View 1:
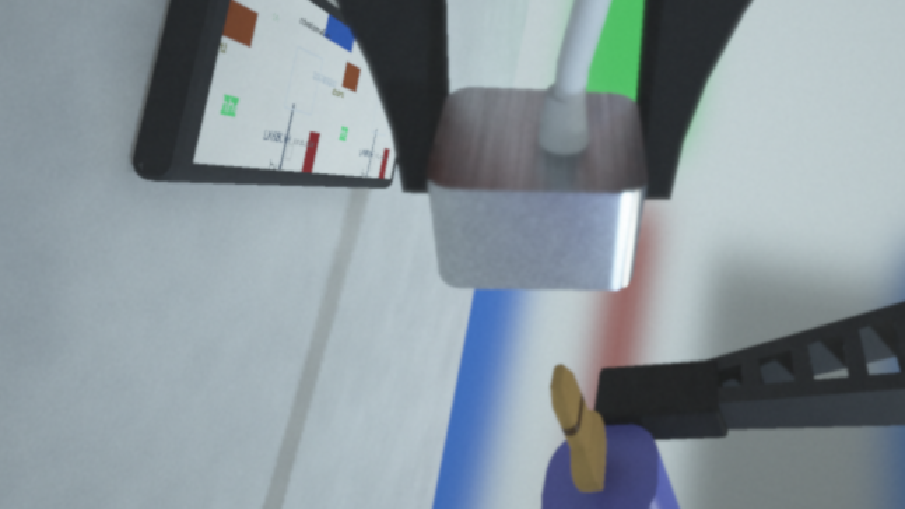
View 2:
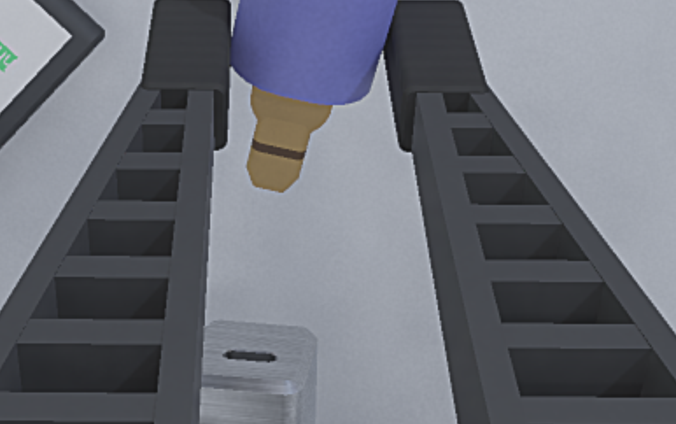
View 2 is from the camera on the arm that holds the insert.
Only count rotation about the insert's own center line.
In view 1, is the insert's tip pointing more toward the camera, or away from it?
toward
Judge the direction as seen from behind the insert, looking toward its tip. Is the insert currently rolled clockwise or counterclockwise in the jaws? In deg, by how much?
6° clockwise
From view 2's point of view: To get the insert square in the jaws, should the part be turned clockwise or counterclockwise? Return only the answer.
counterclockwise
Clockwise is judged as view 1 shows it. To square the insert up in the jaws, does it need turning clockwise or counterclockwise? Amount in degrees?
6° clockwise
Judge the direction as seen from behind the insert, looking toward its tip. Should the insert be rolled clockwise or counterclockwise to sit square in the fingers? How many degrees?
6° counterclockwise
